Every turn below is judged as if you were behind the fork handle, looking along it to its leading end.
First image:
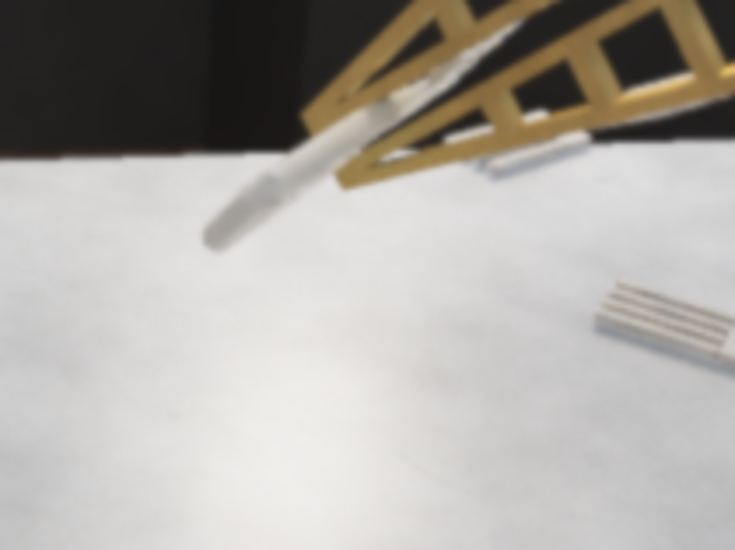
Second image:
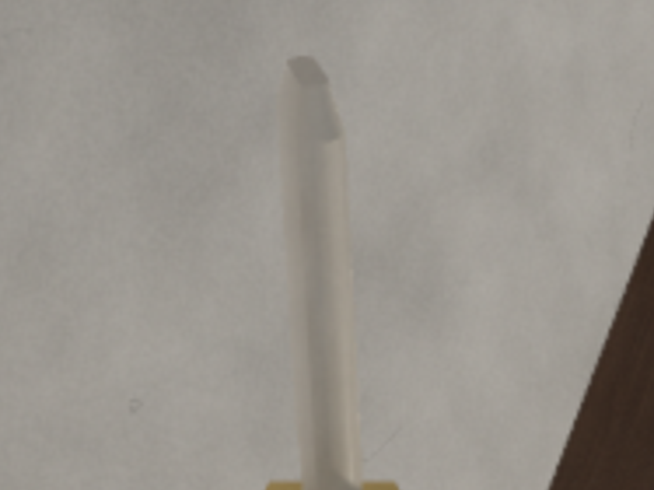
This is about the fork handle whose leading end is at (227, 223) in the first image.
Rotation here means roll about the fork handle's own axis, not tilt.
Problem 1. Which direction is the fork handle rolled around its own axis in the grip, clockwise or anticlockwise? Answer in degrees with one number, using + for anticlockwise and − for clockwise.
-11
